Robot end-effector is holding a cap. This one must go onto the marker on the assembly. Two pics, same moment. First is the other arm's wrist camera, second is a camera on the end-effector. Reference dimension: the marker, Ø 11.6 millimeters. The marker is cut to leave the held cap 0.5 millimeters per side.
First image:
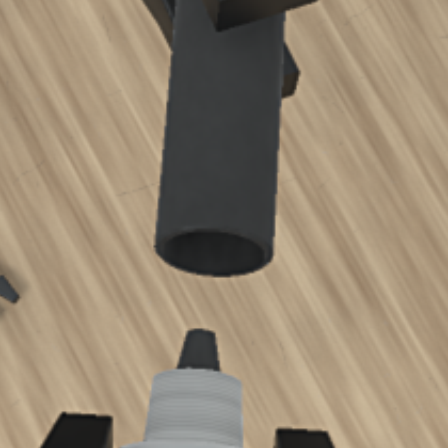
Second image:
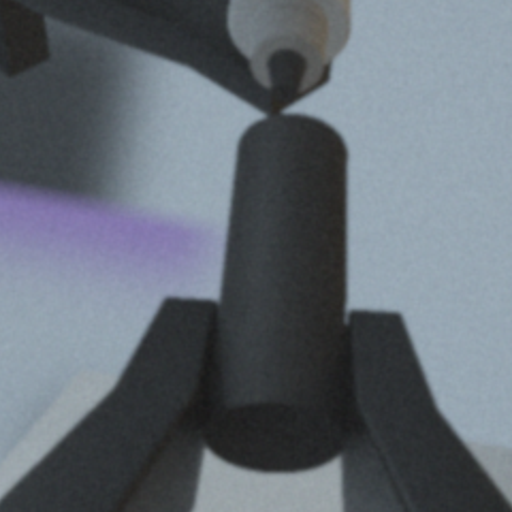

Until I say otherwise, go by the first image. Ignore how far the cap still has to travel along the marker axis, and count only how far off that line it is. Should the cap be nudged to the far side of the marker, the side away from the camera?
No
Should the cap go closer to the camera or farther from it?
Closer
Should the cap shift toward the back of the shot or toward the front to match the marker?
Toward the front
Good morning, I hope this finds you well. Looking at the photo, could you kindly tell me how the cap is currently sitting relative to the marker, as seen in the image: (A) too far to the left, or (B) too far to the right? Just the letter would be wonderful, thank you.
B
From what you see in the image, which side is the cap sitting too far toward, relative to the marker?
The right
